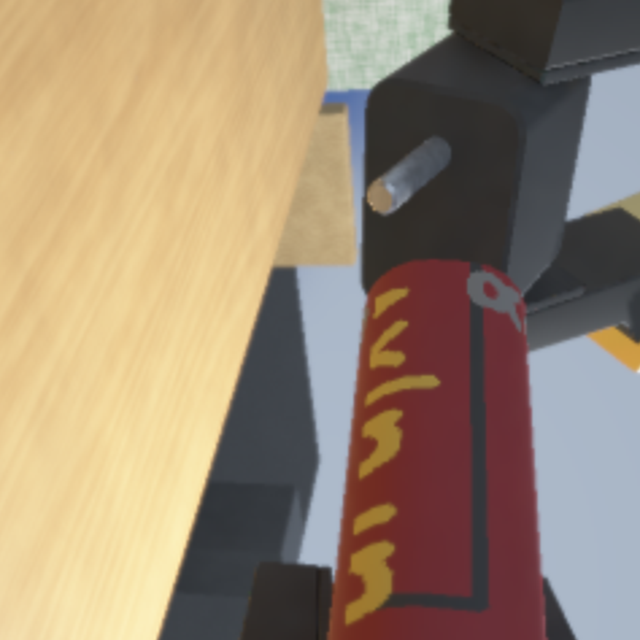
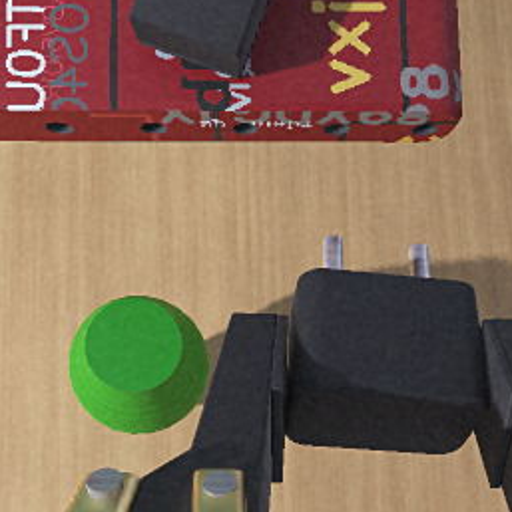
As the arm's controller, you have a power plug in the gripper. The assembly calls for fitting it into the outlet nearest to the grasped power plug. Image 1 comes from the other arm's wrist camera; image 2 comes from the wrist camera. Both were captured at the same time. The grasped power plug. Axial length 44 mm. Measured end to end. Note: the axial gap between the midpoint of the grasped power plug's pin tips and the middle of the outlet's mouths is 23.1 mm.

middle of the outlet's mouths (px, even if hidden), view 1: [426, 375]
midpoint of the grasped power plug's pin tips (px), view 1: [377, 267]
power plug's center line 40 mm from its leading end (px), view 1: [494, 161]
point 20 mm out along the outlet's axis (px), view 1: [430, 279]
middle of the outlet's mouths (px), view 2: [380, 129]
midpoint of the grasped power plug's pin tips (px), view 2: [375, 243]
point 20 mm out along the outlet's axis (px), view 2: [384, 220]
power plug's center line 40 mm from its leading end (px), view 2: [382, 405]
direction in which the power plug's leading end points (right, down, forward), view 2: [0.02, -0.85, 0.52]
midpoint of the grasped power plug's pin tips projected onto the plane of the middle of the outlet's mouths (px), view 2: [372, 142]
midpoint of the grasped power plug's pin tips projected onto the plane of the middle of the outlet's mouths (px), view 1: [367, 375]

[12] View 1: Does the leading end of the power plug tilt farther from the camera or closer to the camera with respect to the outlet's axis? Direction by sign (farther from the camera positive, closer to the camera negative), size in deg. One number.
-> -5

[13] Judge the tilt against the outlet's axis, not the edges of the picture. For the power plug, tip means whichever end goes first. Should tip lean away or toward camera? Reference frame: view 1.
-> away

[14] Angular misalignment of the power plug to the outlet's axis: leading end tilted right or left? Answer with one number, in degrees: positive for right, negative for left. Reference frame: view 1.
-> -25

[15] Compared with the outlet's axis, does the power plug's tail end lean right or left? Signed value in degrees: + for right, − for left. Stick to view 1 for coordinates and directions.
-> 25

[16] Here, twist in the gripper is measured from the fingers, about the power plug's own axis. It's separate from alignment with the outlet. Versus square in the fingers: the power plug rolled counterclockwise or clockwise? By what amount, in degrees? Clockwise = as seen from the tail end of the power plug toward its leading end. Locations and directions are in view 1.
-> clockwise, 7°

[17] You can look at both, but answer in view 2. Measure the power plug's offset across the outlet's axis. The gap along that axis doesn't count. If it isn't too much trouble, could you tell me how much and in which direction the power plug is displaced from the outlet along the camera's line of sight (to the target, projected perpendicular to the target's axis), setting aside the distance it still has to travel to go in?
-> 6.9 mm away from the camera

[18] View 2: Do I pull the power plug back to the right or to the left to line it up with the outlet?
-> right

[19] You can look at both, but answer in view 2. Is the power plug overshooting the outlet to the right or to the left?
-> left

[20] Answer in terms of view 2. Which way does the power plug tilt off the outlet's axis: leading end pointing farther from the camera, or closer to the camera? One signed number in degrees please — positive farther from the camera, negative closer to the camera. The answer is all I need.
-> 26
